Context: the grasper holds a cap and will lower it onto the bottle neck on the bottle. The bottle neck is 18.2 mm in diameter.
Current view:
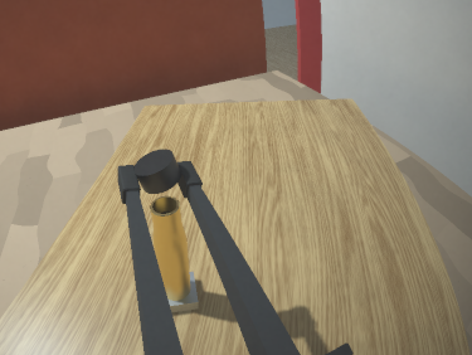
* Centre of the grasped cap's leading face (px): [162, 180]
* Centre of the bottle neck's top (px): [164, 205]
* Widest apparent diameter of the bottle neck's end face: 30 px
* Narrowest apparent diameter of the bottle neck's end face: 20 px
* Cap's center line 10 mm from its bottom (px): [155, 166]
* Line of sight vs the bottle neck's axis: 47.9 degrees
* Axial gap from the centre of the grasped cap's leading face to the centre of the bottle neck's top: 23.3 mm
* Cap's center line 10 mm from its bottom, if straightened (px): [159, 165]
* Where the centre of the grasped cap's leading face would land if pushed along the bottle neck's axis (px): [166, 210]

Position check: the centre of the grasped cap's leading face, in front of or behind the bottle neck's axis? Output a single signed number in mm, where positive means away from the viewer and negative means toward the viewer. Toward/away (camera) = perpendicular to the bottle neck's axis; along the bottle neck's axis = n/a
-5.2

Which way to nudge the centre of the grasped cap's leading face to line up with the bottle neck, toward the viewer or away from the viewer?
Away

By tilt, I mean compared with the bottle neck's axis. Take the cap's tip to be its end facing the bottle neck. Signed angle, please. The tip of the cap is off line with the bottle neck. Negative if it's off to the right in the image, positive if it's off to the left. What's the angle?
-14.4°

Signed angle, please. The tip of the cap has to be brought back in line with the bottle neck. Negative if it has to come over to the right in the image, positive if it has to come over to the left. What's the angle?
14.4°
